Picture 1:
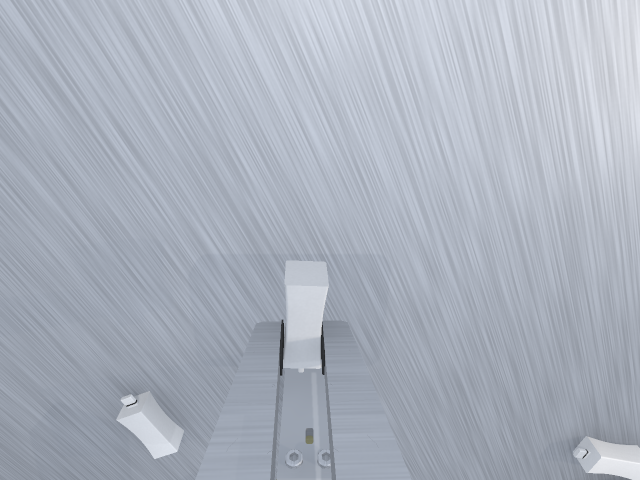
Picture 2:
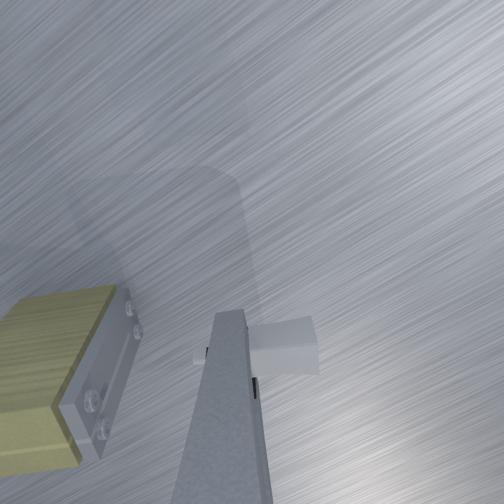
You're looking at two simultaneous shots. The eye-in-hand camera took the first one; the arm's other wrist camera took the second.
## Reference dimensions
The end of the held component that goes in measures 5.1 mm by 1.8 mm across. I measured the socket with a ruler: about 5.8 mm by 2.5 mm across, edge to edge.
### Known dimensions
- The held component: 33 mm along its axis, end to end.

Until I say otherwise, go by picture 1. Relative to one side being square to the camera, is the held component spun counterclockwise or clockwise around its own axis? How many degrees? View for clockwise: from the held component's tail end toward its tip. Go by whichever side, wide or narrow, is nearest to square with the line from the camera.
counterclockwise, 2.7 degrees
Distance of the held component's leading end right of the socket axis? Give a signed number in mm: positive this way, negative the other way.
-2.6
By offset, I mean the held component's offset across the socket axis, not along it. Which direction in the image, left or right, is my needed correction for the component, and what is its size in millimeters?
Right, 2.6 mm
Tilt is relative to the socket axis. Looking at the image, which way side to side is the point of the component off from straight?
Left
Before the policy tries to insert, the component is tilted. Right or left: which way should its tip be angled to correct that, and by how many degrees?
Right, 3.0 degrees
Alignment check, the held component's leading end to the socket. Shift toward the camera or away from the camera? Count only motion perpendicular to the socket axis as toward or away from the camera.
toward
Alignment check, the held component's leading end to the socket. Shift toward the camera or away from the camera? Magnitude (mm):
toward, 5.2 mm
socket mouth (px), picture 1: [309, 435]
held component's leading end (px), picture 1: [300, 366]
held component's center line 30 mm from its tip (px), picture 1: [305, 282]
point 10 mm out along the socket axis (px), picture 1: [309, 413]
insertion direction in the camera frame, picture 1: [-0.01, 0.89, 0.45]
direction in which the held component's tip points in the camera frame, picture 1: [-0.06, 0.89, 0.45]
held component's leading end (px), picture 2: [193, 356]
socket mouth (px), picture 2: [104, 390]
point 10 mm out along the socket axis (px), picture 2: [140, 385]
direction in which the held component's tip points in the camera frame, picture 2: [-0.99, 0.11, 0.02]
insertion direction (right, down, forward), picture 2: [-0.99, 0.15, 0.04]
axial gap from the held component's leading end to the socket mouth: 24.5 mm
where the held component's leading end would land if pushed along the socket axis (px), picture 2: [106, 369]
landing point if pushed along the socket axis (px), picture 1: [301, 421]
